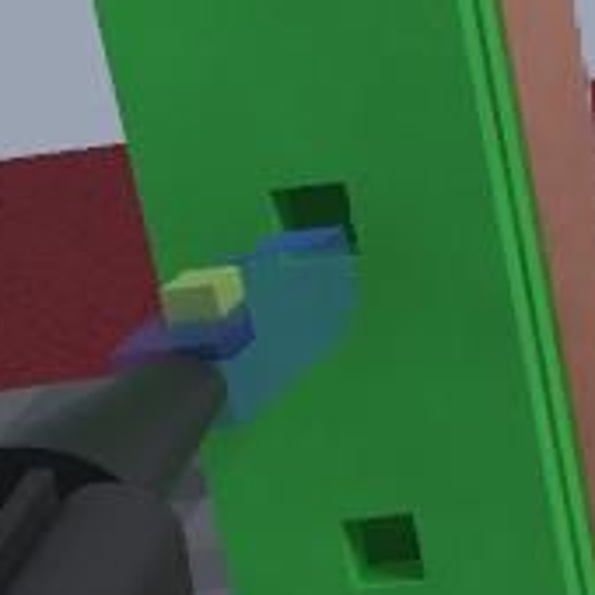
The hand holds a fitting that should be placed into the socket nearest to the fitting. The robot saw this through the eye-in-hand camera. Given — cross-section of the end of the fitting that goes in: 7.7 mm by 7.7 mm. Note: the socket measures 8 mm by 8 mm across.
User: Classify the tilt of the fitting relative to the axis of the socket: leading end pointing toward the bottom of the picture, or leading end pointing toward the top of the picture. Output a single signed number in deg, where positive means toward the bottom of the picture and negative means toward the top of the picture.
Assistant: -0.5
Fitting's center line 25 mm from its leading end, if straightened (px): (232, 355)
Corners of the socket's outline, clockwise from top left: (268, 191), (343, 183), (358, 255), (284, 264)
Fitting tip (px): (317, 264)
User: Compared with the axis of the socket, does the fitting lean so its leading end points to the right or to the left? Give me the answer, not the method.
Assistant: Right
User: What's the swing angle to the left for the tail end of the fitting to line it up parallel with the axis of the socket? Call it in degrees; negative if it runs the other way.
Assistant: -4.3
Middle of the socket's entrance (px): (313, 223)
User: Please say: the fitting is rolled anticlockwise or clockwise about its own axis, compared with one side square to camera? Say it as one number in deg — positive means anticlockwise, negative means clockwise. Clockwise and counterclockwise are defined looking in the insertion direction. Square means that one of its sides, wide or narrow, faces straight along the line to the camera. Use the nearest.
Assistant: -32.6
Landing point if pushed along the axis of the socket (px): (337, 243)
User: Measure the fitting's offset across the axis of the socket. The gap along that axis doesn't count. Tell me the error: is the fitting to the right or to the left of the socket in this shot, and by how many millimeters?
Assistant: To the right, 2.3 millimeters
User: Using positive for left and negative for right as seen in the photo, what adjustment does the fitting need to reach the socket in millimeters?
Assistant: +2.3 mm
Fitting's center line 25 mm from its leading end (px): (211, 357)
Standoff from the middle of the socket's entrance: 0.69 cm
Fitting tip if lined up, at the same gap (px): (292, 244)
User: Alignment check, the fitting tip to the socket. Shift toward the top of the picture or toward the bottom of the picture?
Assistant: Up
